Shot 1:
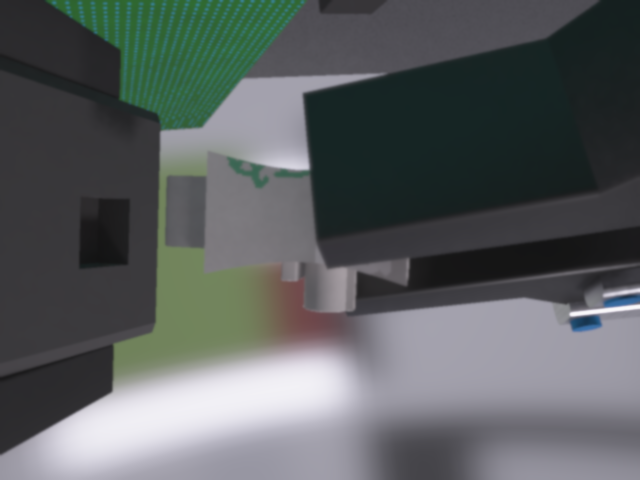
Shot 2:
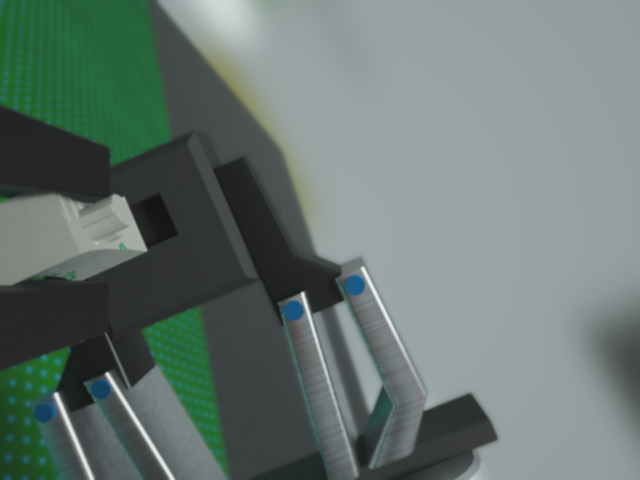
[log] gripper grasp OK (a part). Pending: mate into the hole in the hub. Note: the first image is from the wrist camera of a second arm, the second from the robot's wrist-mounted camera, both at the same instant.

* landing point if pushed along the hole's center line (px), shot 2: (138, 233)
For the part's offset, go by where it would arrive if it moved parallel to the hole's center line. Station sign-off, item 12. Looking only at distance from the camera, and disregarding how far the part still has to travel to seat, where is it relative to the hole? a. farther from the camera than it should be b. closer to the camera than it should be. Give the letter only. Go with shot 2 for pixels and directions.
a
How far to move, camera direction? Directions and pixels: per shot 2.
3 mm toward the camera.
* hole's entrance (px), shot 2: (148, 222)
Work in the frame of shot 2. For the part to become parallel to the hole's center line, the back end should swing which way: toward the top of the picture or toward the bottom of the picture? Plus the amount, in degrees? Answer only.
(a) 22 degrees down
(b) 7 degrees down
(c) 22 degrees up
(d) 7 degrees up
b
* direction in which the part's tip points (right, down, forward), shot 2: [0.06, 0.00, 1.00]
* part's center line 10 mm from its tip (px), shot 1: (250, 214)
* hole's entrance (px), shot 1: (106, 231)
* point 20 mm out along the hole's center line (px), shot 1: (227, 236)
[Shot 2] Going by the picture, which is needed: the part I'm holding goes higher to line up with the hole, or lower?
higher
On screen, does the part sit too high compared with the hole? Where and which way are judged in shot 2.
No
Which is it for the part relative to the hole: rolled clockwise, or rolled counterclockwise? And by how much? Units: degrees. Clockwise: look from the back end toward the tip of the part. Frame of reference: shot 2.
counterclockwise, 1 degree
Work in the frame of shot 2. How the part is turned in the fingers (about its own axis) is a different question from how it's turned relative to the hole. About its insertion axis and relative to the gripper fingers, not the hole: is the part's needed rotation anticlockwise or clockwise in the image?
clockwise
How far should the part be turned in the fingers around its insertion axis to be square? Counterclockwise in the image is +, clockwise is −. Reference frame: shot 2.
-24°
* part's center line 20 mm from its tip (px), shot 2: (59, 239)
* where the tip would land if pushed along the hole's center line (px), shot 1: (100, 209)
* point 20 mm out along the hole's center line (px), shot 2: (112, 231)
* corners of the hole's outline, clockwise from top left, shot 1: (80, 193), (130, 198), (128, 265), (78, 269)
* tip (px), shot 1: (180, 211)
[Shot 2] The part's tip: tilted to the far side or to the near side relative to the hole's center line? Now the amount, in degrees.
0 degrees
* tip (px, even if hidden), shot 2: (114, 240)
